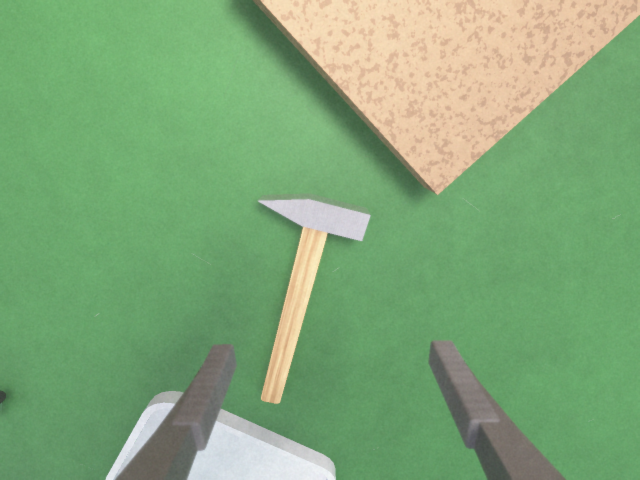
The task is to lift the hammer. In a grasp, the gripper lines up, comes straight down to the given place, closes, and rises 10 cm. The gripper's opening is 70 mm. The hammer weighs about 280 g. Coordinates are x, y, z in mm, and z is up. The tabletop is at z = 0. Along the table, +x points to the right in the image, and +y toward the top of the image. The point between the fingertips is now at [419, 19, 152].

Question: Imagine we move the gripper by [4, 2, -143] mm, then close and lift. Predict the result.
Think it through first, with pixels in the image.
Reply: Open fingertips: [289, 228] and [375, 225]
Their height above the table: 9 mm
Way in: clear.
The fingers overlap it by 13 mm from their tips.
Width at the pads: 50 mm
Once gripped, the pads press on it about 15° from head-on.
Weight: about 280 g
Center of mass: [318, 229], 10 mm horizontally from the middle of where it's gripped
The pads can hold that.
Answer: It's held firmly, and lifts cleanly.
